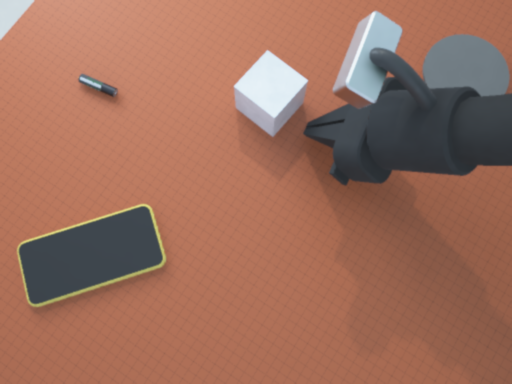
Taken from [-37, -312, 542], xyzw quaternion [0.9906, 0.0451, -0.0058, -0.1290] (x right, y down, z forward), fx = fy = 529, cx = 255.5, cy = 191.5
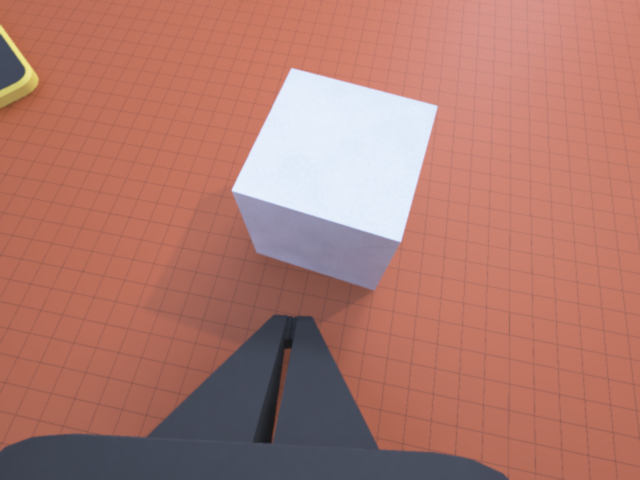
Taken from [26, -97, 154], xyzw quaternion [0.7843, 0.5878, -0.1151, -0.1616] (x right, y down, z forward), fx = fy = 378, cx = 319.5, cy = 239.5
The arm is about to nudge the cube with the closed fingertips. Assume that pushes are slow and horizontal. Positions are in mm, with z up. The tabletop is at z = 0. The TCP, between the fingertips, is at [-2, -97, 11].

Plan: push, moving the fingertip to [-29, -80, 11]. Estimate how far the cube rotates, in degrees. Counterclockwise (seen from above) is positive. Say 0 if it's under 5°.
0

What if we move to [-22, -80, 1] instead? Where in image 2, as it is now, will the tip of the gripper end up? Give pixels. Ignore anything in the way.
[322, 269]

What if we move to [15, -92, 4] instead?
[319, 364]

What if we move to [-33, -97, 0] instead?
[276, 256]

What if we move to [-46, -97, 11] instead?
[266, 218]

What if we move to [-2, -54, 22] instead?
[405, 281]
